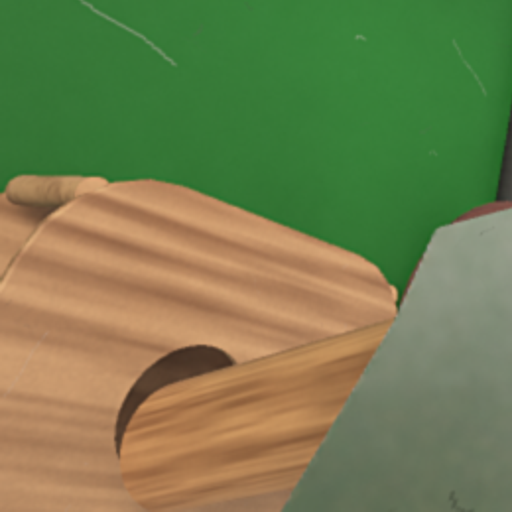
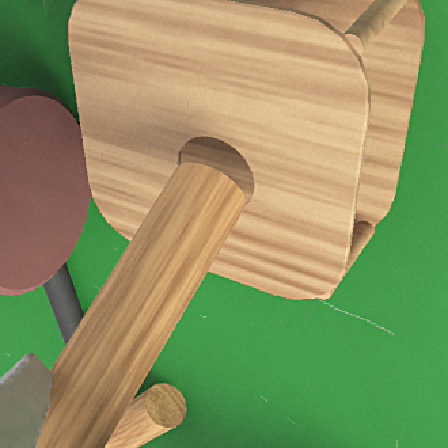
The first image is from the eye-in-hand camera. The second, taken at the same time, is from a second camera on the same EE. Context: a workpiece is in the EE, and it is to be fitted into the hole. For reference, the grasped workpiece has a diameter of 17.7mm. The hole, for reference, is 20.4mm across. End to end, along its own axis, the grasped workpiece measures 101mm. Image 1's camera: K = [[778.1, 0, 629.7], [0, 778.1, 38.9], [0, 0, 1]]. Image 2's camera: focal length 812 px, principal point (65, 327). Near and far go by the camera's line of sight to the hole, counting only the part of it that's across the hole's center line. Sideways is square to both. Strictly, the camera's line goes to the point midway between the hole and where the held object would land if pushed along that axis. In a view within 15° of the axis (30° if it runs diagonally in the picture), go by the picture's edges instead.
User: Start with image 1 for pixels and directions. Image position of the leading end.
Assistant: (180, 445)
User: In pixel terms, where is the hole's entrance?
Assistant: (184, 412)
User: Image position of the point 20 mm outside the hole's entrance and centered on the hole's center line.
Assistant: (255, 435)
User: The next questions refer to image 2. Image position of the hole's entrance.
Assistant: (214, 174)
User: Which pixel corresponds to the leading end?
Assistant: (210, 188)
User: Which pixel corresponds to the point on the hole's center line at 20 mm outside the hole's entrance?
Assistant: (170, 223)
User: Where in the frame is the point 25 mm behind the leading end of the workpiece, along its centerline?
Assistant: (155, 279)
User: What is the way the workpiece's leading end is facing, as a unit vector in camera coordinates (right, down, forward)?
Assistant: [0.51, -0.82, 0.25]
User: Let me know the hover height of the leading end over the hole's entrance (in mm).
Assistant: 9.3 mm
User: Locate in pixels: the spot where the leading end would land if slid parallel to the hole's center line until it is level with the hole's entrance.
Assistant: (230, 166)
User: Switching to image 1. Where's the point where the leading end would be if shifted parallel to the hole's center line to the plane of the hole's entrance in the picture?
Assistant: (149, 433)
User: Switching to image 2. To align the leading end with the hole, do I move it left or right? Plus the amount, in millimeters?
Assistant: Left, 1.3 mm
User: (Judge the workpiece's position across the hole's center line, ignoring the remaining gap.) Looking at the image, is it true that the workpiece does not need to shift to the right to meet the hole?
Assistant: Yes
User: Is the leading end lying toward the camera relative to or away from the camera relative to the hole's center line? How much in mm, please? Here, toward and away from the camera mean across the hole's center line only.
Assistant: Toward, 5.2 mm
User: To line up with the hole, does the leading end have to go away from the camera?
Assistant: Yes
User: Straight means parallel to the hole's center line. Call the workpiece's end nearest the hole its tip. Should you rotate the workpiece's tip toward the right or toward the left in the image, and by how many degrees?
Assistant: Toward the right, 10°
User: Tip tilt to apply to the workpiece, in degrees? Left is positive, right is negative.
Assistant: -10°
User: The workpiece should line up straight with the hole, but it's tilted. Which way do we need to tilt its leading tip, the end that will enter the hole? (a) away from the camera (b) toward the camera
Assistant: a
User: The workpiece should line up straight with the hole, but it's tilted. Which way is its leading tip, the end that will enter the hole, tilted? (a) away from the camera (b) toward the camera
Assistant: b
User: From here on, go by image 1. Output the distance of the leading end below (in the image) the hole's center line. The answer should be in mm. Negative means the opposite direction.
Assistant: 4.1
